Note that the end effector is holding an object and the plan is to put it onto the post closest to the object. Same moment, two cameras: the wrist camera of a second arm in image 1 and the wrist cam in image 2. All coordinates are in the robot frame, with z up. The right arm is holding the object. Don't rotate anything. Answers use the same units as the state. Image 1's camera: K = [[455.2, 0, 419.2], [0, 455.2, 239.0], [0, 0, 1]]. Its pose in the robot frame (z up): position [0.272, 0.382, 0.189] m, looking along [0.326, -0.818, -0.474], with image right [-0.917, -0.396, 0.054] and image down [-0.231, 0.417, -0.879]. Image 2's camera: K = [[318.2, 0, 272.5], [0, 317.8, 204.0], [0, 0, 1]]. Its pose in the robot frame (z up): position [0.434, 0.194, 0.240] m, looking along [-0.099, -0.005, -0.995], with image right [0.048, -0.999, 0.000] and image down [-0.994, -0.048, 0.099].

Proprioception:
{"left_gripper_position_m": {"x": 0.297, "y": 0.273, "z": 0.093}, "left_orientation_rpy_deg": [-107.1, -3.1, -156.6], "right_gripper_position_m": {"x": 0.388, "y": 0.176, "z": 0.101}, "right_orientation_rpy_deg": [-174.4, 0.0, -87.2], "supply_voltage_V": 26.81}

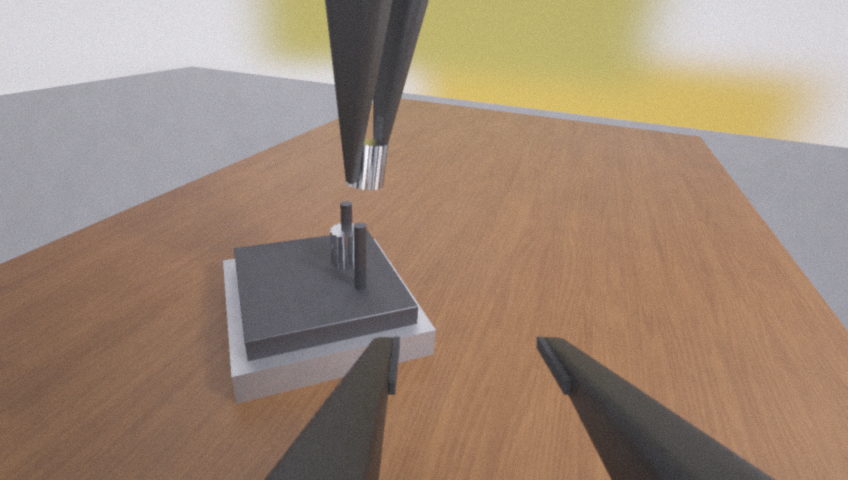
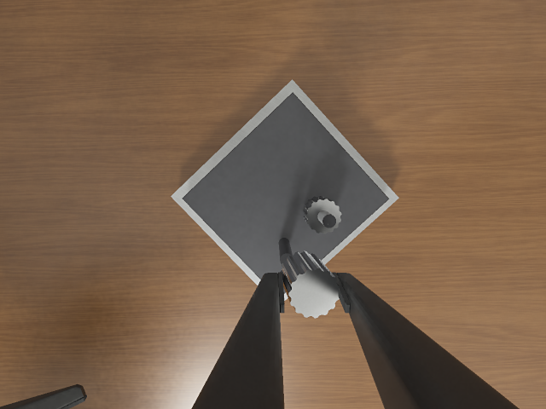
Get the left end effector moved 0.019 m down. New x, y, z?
{"x": 0.297, "y": 0.273, "z": 0.074}
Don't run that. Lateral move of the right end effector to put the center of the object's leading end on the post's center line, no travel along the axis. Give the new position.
{"x": 0.388, "y": 0.182, "z": 0.101}
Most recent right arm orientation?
[-174.4, 0.0, -87.2]
